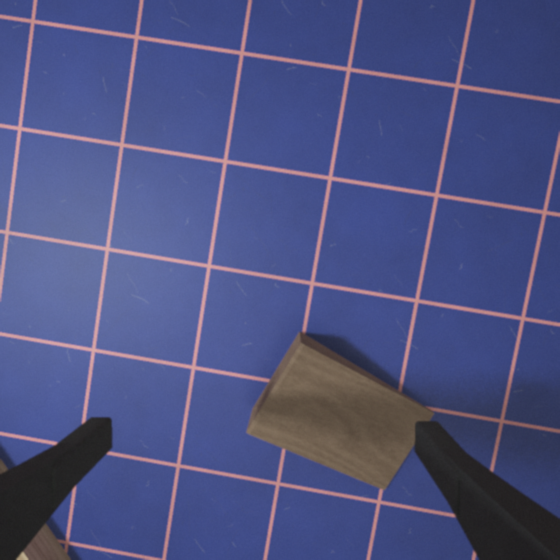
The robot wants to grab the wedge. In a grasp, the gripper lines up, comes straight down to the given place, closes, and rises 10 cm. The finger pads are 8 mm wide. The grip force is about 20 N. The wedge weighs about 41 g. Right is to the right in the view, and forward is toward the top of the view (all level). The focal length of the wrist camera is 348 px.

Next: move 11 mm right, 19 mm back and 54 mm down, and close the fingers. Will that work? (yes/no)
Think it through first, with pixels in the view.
Open fingertips: (190, 417) and (397, 419)
Their height above the table: 23 mm
Way in: clear.
The fingers overlap it by 4 mm from their tips.
They meet a corner or a slope.
That's too steep for friction to hold.
Answer: no

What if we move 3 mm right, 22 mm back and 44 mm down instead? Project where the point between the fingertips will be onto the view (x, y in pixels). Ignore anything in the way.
(275, 433)

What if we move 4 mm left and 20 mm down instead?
(255, 409)

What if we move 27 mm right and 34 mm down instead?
(330, 396)

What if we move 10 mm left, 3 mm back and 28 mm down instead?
(243, 409)

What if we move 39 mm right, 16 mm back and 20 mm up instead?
(394, 525)

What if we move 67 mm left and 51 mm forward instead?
(63, 283)

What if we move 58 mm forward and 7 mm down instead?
(262, 263)

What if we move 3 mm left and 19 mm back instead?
(251, 489)
